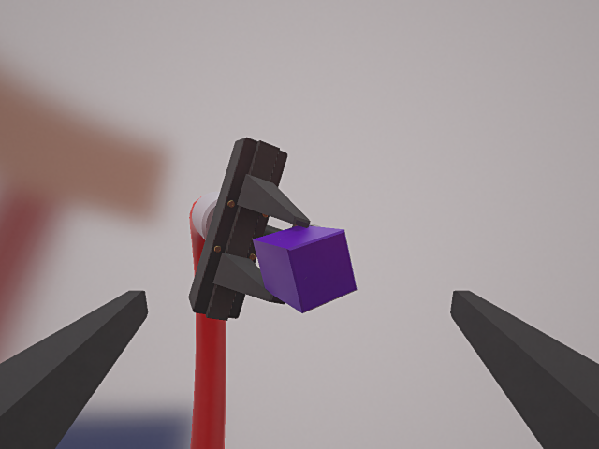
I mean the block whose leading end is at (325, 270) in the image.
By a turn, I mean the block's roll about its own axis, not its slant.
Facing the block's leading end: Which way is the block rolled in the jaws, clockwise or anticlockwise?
anticlockwise

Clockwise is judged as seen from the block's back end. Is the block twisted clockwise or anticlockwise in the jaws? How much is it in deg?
clockwise, 30 degrees
